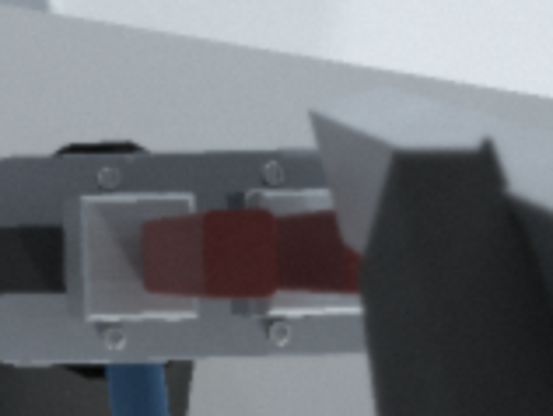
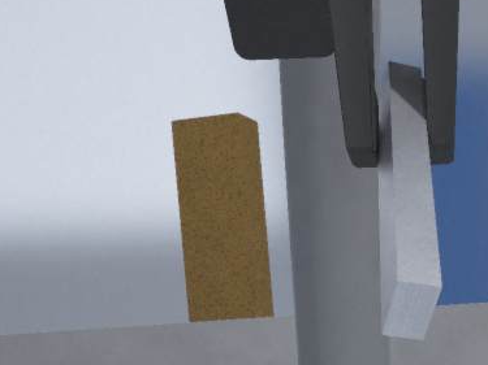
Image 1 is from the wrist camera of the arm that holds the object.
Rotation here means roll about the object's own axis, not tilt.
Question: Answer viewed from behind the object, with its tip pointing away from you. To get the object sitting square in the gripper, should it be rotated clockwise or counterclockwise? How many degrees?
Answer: 17° clockwise
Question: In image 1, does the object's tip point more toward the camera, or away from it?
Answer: Away
